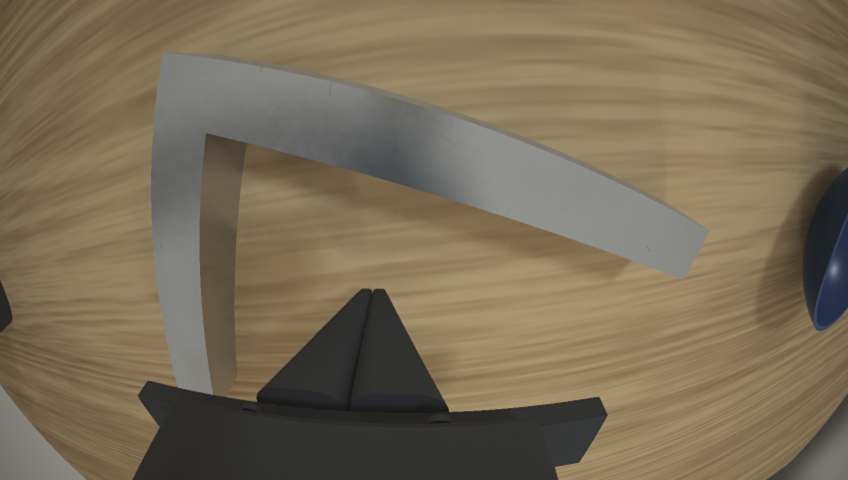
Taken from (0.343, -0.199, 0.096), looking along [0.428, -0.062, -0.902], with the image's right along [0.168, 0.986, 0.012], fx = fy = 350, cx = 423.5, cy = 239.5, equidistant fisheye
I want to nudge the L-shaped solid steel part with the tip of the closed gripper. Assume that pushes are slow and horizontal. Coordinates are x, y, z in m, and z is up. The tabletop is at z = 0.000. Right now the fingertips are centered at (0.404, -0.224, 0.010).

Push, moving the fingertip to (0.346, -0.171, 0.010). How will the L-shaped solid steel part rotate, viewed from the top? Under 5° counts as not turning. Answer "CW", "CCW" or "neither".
CCW

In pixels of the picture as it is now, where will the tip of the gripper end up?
(536, 81)

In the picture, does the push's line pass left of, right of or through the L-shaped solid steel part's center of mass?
Right of it
